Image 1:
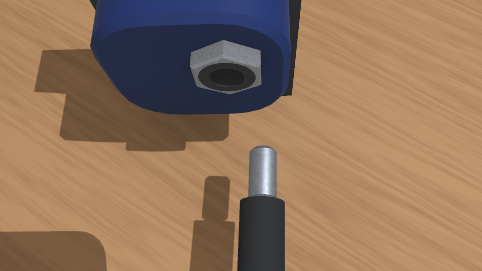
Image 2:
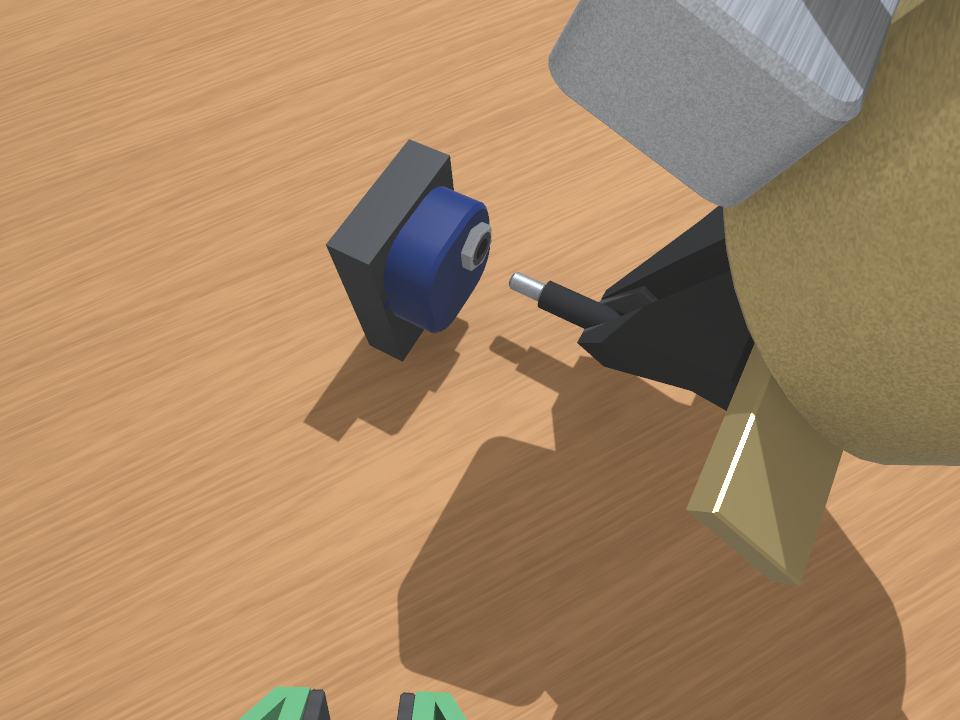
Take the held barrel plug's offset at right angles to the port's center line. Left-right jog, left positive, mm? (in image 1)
6.7 mm
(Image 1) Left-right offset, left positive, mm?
-6.7 mm
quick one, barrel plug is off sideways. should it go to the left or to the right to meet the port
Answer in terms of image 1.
to the left
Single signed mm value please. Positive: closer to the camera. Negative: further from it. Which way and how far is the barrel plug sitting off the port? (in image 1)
-18.2
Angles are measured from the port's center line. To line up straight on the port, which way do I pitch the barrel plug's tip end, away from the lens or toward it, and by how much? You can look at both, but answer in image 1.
Toward the lens, 2°
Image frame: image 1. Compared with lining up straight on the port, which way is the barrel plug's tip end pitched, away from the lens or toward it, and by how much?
Away from the lens, 2°
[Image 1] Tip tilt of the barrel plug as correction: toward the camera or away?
As correction, the tip should be tilted 2° toward the camera.
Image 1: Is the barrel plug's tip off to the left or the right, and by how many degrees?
The right, 2°
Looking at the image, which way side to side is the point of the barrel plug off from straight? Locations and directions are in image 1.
Right
